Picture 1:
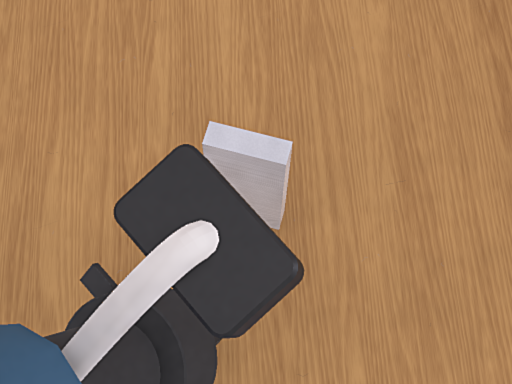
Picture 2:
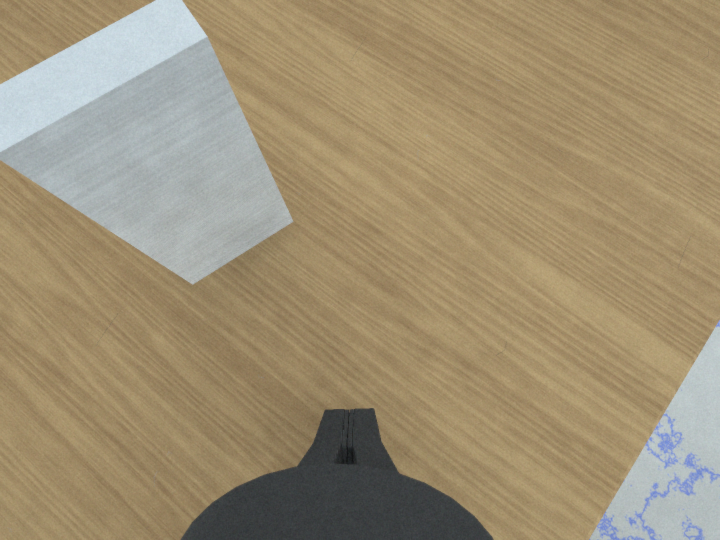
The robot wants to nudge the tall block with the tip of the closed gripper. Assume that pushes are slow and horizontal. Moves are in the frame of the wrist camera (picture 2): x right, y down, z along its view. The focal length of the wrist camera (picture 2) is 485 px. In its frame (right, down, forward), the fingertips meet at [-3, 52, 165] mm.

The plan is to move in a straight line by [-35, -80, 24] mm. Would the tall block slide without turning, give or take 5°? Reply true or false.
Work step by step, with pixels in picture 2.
The push goes from [350, 424] to [261, 199].
In picture 2, it goes mostly up.
The center of mass is at [186, 182]. Projected to the push's height, it's at [229, 232].
The push's line passes right of the center of mass.
Pushing up, right of the center of mass, turns it counterclockwise.
Answer: false

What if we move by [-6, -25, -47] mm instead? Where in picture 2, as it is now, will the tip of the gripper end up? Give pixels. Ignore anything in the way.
[321, 381]
